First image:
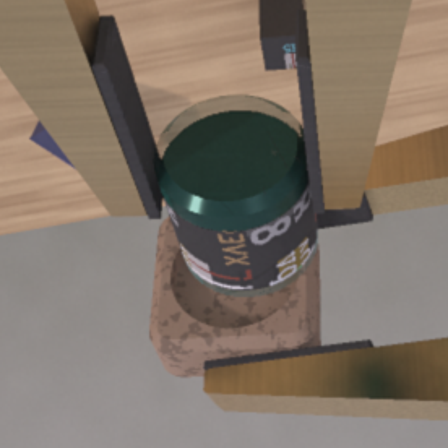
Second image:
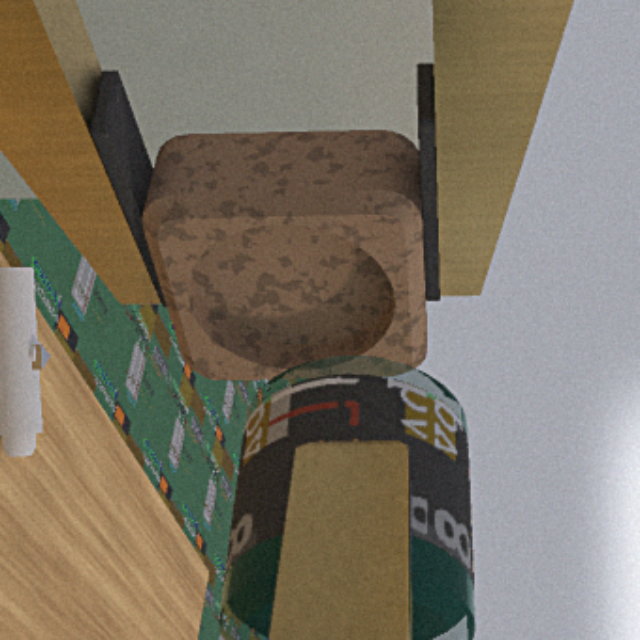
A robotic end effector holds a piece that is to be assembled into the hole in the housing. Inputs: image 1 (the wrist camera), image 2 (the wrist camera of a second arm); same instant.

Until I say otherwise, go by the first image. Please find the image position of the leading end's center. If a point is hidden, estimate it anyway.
[251, 243]

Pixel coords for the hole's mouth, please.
[235, 271]

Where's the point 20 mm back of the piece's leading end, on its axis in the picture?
[239, 187]

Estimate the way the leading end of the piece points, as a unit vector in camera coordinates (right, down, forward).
[-0.01, 0.51, 0.86]

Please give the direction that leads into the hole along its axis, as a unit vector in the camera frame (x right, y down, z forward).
[0.01, 0.51, 0.86]

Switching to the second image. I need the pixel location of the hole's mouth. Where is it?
[292, 302]

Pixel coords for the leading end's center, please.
[357, 419]

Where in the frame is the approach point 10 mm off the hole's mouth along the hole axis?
[287, 351]

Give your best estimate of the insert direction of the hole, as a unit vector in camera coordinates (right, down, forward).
[-0.02, -0.77, 0.64]

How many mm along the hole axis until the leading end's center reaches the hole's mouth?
29.5 mm

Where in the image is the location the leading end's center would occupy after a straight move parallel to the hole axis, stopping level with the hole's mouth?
[363, 260]

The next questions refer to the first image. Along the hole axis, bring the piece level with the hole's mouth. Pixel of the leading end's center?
[269, 310]

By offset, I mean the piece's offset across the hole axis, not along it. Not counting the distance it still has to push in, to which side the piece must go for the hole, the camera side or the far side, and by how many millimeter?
To the far side, 13.3 mm.

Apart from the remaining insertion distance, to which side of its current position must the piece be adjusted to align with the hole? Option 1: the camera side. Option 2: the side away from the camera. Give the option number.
2

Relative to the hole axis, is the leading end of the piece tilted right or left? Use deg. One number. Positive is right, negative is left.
-1
